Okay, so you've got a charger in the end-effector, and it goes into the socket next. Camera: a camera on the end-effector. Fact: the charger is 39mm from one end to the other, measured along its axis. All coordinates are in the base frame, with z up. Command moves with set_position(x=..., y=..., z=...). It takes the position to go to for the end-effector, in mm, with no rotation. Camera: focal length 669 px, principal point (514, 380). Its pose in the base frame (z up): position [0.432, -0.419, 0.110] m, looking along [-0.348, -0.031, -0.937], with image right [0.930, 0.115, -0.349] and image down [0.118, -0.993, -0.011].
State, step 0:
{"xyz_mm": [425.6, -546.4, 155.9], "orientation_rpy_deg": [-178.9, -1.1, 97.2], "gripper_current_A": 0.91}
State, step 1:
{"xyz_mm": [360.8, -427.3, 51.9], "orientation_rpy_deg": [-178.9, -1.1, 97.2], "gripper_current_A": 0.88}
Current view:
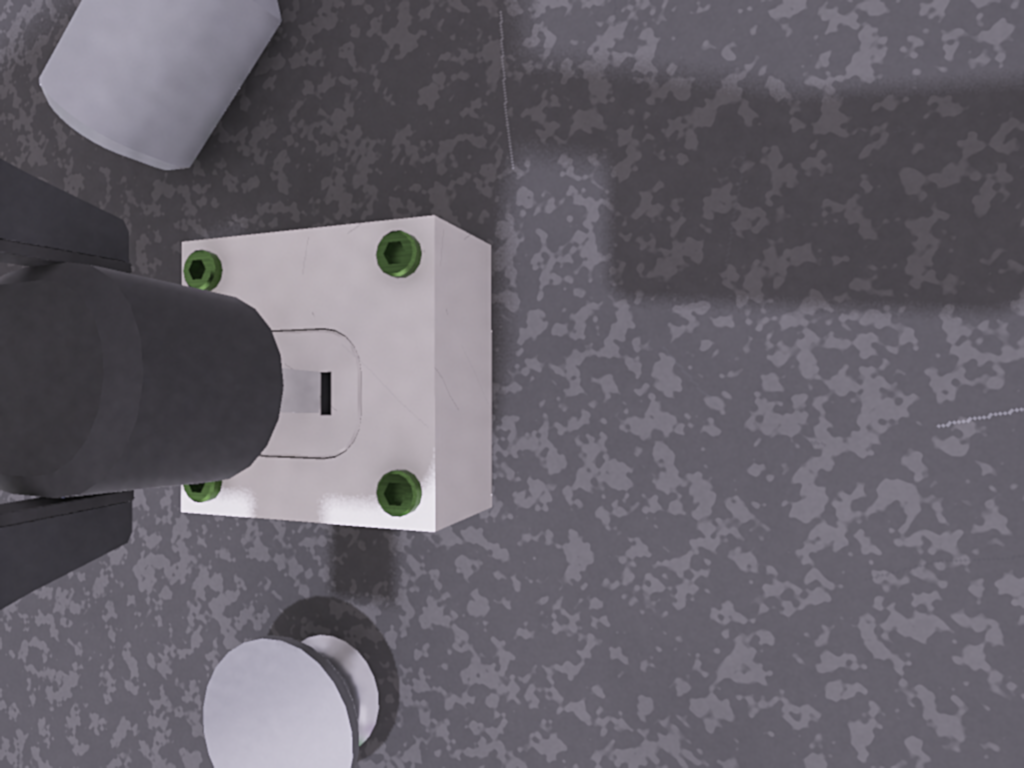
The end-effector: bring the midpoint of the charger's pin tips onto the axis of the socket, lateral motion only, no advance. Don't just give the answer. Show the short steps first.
Now at [360.8, -427.3, 51.9]
Move by [0.0, -0.2, 0.0]
x: 360.8 + 0.0 = 360.8
y: -427.3 - 0.2 = -427.5
z: 51.9 + 0.0 = 51.9
=> set_position(x=360.8, y=-427.5, z=51.9)

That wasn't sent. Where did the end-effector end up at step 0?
[425.6, -546.4, 155.9]
